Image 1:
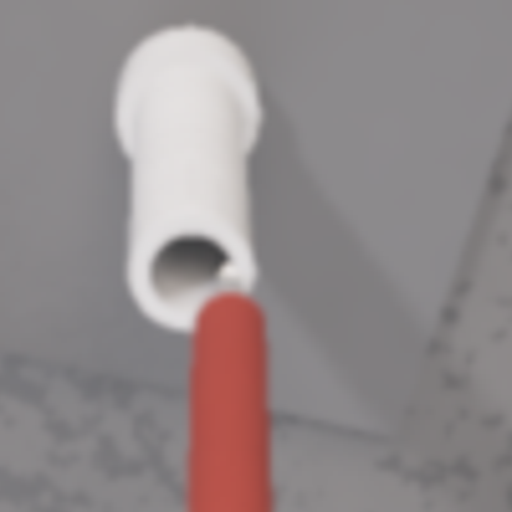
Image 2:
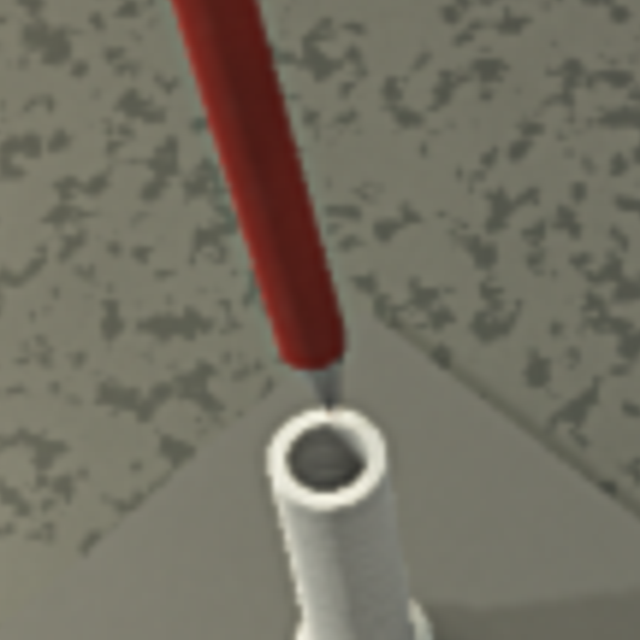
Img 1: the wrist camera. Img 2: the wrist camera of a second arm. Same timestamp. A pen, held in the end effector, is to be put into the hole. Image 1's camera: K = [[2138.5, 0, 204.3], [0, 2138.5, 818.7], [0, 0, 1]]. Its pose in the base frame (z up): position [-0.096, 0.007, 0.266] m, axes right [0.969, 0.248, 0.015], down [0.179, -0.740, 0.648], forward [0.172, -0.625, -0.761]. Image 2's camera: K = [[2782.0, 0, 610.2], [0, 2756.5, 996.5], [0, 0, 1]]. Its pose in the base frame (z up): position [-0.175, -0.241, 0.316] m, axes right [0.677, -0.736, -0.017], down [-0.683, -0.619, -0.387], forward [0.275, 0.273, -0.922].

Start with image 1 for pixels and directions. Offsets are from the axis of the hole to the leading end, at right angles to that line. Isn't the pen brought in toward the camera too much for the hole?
Yes

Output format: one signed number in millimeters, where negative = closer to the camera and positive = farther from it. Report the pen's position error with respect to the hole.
-0.9

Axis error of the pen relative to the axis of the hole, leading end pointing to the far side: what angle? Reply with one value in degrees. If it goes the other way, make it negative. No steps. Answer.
3

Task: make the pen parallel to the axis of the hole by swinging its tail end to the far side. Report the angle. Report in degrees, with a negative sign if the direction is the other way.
3
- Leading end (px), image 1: (229, 268)
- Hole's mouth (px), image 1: (191, 273)
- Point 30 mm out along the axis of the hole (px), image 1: (194, 413)
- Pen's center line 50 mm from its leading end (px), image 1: (229, 494)
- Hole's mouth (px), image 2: (327, 457)
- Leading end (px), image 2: (335, 421)
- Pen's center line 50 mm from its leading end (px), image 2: (249, 122)
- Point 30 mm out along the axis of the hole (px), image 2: (294, 293)
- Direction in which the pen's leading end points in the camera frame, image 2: [0.08, 0.39, 0.92]
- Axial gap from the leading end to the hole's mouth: 1.1 mm
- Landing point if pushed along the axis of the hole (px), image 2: (336, 427)
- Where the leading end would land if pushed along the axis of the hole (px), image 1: (228, 263)

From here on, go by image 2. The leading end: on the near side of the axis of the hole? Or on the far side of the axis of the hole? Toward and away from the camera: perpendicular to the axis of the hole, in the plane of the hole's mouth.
Far side

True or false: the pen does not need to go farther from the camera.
True

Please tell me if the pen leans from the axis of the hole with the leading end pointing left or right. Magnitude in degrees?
Right, 3°

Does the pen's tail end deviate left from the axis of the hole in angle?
Yes
